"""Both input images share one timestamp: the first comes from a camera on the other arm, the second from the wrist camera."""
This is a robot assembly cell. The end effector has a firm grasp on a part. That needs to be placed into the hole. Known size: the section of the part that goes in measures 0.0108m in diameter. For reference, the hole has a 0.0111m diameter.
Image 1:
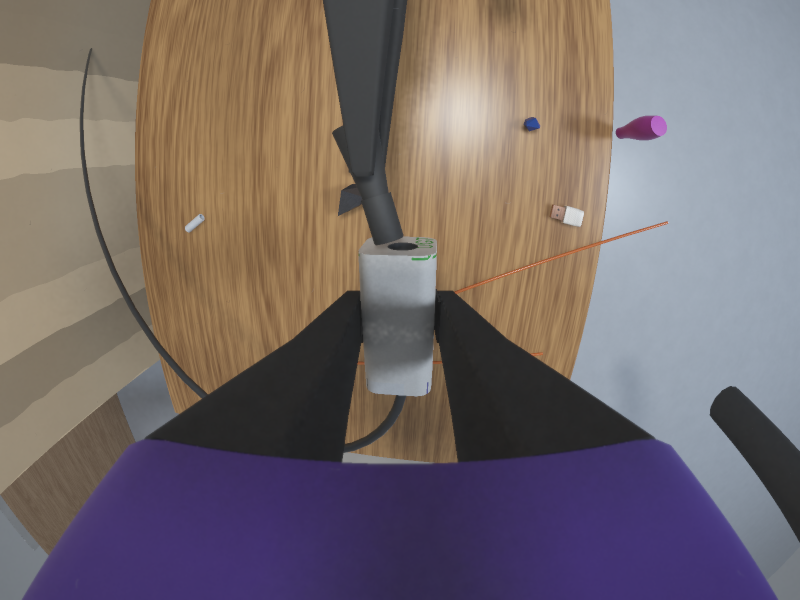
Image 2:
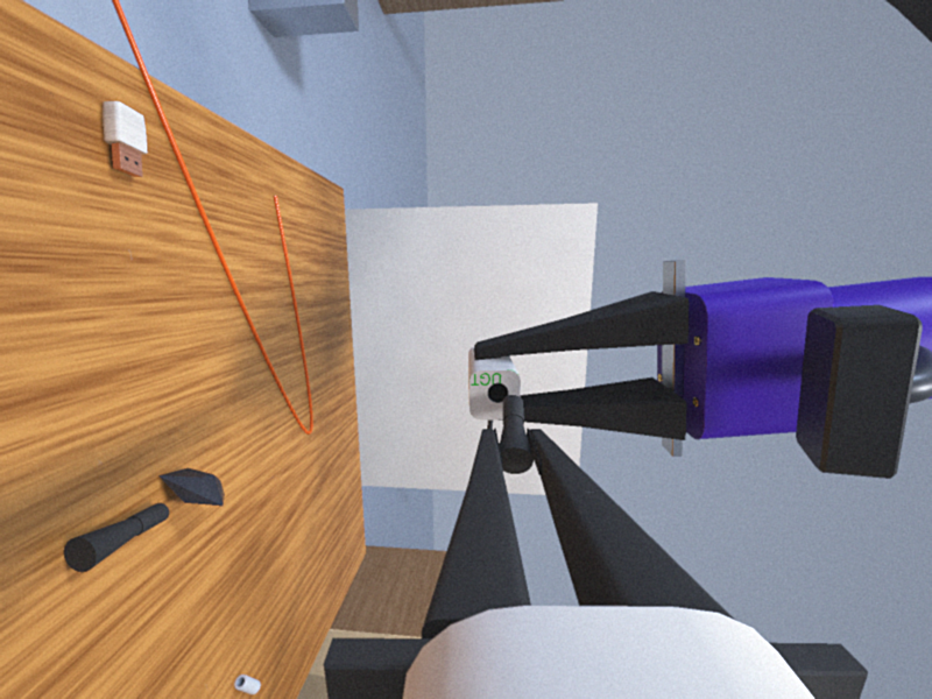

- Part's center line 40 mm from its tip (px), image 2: (514, 457)

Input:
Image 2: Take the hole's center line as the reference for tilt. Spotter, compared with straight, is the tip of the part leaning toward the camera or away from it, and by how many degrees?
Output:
Toward the camera, 15°
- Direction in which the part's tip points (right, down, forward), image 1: [0.28, 0.92, 0.28]
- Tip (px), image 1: (389, 240)

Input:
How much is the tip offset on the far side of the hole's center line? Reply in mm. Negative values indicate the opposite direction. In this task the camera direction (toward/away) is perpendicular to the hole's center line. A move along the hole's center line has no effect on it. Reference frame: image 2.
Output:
6.0

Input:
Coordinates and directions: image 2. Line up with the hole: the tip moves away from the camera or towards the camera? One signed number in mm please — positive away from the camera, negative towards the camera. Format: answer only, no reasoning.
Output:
-6.0
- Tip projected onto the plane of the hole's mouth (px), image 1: (389, 251)
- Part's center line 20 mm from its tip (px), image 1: (372, 186)
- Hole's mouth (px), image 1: (402, 246)
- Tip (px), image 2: (512, 402)
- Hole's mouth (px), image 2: (497, 393)
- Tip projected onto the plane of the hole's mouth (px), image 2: (511, 399)

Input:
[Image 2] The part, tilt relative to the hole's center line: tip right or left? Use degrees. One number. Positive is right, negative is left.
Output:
10

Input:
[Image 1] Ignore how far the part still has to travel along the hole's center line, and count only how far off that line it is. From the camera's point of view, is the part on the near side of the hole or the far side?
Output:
The near side.

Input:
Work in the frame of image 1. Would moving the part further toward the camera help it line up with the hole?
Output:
No
